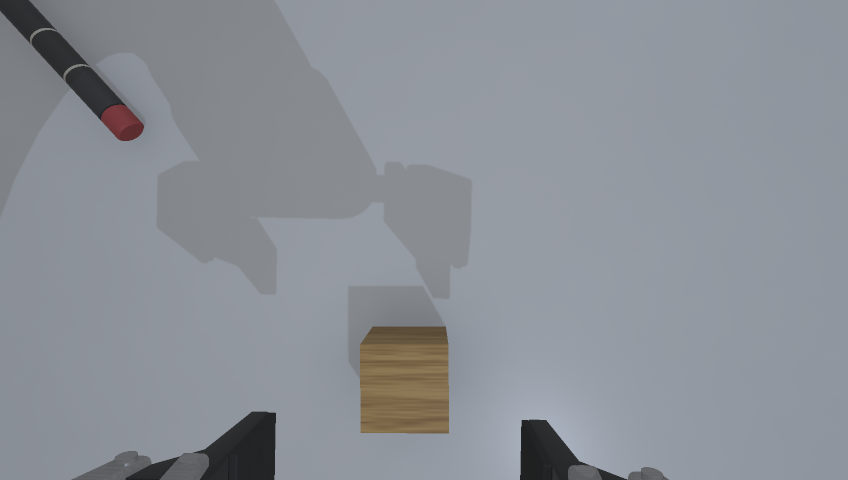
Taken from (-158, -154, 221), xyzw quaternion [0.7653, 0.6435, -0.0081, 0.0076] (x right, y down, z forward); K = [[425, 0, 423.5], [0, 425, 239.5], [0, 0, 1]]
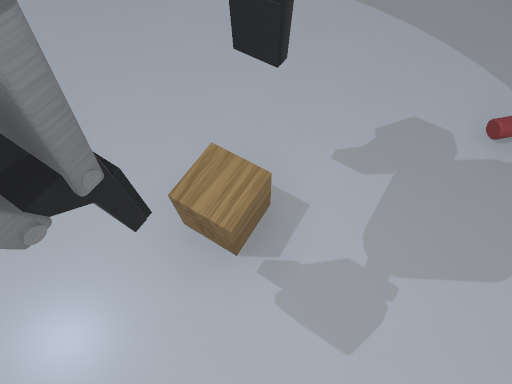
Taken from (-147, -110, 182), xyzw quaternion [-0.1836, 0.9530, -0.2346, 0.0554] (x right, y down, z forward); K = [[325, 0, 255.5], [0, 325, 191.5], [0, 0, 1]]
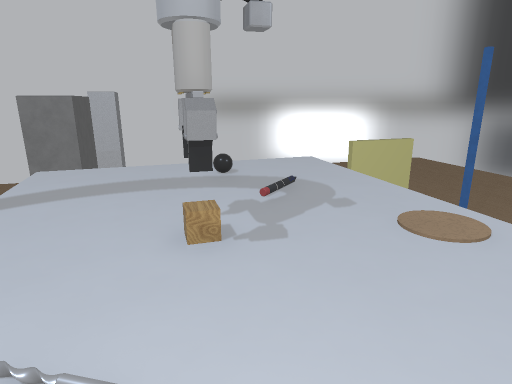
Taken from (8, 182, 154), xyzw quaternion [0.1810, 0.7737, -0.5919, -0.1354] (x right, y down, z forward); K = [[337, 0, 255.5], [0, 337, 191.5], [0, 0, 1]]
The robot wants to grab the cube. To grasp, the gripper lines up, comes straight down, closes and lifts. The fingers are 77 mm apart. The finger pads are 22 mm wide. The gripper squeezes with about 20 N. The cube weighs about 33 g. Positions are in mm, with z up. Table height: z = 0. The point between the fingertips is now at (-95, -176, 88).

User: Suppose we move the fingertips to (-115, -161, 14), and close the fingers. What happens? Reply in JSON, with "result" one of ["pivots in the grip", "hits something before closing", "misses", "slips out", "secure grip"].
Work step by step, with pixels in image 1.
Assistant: Open fingertips: (354, 327) and (512, 331)
Their height above the table: 14 mm
Way in: clear.
The fingers overlap it by 24 mm from their tips.
Width at the pads: 38 mm
Once gripped, the pads press on it head-on.
Weight: about 33 g
Center of mass: (407, 374), 17 mm horizontally from the middle of where it's gripped
The pads can hold that.
Answer: {"result": "secure grip"}

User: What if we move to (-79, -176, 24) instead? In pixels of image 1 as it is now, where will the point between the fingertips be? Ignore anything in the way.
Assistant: (414, 415)
